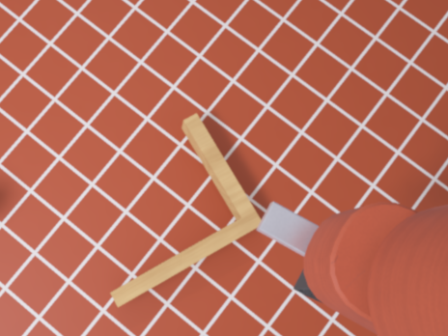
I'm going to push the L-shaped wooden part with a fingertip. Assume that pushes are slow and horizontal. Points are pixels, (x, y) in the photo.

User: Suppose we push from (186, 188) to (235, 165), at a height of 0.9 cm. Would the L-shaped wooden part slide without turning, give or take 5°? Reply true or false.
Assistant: false

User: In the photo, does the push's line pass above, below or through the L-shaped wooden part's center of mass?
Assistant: Above it
